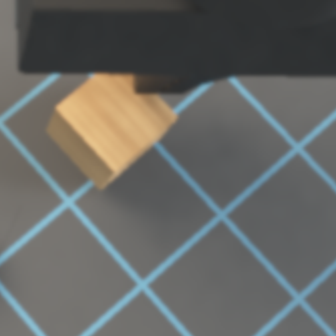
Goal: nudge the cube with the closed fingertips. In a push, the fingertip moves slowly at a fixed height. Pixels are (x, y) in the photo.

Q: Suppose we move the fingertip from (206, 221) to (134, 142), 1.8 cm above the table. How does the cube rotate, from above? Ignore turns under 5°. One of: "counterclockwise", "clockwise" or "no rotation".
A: no rotation
